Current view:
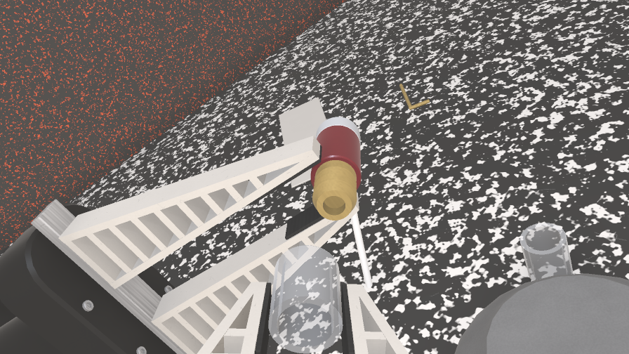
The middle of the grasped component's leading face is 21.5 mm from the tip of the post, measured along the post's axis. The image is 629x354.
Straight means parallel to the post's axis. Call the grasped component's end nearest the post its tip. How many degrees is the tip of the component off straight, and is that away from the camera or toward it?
3°, away from the camera
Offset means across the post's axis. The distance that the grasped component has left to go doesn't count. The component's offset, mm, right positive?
-7.8 mm
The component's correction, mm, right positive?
7.8 mm
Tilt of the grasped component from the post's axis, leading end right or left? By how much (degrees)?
left, 3°
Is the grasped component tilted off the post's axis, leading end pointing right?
no
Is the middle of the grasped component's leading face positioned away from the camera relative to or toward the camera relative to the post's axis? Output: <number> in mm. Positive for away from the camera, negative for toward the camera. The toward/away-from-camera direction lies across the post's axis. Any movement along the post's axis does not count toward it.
15.4
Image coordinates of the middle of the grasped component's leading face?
(307, 271)
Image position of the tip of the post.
(334, 205)
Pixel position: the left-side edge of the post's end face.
(316, 204)
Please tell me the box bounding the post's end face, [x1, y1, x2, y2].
[316, 190, 351, 220]
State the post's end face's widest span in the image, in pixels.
36 px
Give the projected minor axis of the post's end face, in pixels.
30 px
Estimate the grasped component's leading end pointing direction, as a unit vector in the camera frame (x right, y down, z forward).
[0.00, -0.44, 0.90]
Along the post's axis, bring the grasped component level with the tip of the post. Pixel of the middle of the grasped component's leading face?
(311, 236)
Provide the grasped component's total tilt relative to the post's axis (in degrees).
4°
